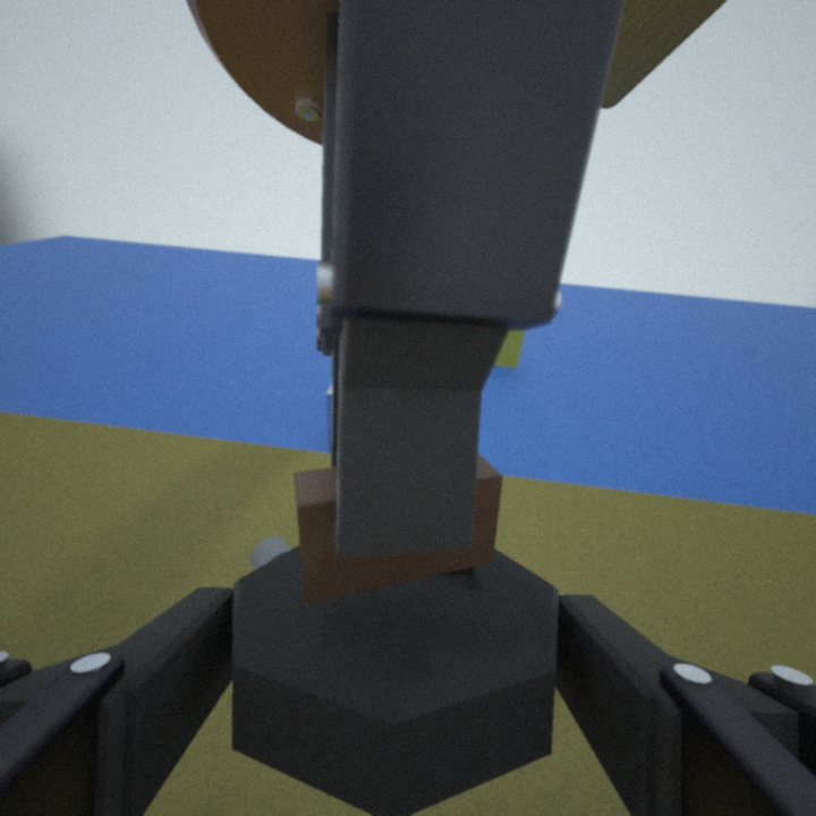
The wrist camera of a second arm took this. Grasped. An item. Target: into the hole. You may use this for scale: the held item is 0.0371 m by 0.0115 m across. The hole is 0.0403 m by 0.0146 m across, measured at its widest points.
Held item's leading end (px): (397, 562)
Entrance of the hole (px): (397, 573)
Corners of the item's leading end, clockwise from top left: (301, 561), (468, 529), (492, 563), (305, 605)
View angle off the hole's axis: 65°
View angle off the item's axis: 49°
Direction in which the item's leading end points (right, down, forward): [-0.02, 0.94, 0.34]
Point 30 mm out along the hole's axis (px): (400, 454)

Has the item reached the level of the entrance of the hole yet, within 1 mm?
No
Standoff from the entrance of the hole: 11 mm
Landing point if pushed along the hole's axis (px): (395, 614)

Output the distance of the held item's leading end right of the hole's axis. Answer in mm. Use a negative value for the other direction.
0

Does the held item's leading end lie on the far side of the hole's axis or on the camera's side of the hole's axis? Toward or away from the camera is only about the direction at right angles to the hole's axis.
Camera's side

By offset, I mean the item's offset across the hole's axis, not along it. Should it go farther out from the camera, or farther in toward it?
Farther out from the camera, 18 mm.

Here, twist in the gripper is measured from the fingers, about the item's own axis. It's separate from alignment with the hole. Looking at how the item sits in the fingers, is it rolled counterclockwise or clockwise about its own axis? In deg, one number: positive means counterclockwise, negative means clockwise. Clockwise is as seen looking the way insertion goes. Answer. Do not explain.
4

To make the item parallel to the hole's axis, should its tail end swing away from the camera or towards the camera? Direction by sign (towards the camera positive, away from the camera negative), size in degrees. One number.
-17

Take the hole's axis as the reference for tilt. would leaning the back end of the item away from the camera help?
yes

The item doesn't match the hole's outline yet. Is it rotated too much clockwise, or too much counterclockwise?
It's rotated too much counterclockwise.

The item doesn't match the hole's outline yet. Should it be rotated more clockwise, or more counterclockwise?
It should be rotated more clockwise.
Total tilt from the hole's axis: 17°
